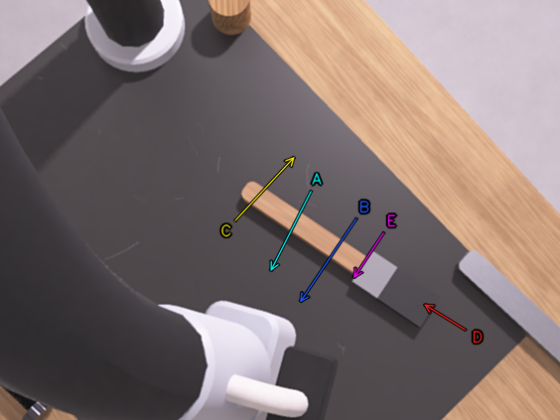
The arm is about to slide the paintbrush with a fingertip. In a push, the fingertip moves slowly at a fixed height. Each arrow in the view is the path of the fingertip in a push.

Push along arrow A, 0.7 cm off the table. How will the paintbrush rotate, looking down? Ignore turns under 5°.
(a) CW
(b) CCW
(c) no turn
b
